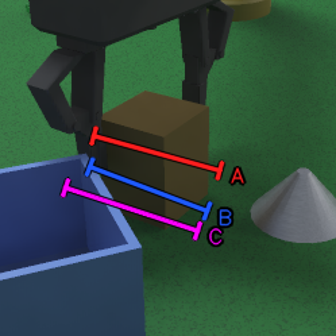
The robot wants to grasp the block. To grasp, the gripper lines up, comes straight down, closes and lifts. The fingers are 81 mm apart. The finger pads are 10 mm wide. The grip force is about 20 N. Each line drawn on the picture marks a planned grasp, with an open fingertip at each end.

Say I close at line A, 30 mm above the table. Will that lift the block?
Yes.
